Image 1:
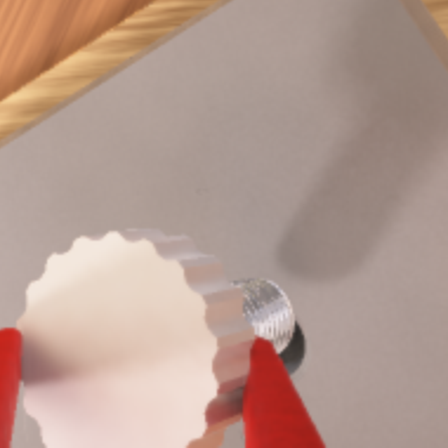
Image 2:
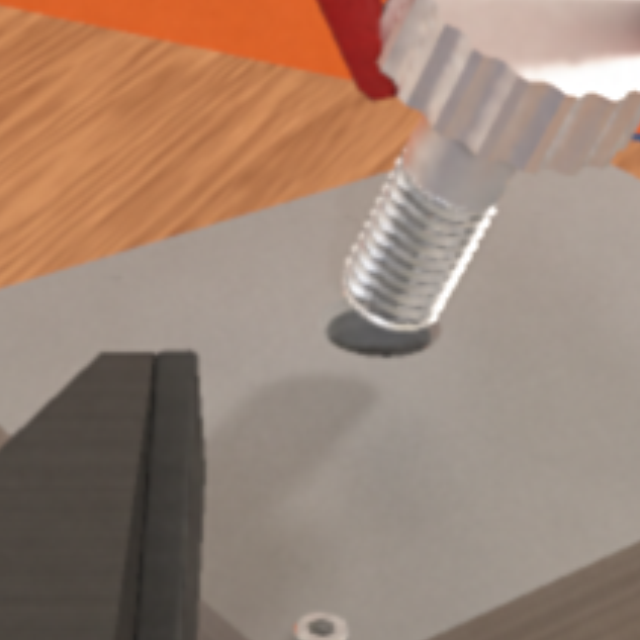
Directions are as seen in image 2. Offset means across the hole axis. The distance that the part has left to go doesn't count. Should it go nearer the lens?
No

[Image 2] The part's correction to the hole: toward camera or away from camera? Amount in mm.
Away from camera, 8.7 mm.

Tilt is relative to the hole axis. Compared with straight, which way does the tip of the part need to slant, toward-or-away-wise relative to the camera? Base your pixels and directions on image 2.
Toward the camera

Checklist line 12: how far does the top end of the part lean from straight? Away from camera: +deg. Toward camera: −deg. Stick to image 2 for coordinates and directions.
-14°

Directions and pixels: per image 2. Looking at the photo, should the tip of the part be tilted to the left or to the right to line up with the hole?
To the right.

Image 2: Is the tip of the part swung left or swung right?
It's swung left.

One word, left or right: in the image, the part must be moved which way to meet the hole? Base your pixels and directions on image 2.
left

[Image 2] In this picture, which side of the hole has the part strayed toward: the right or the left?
It has strayed toward the right.
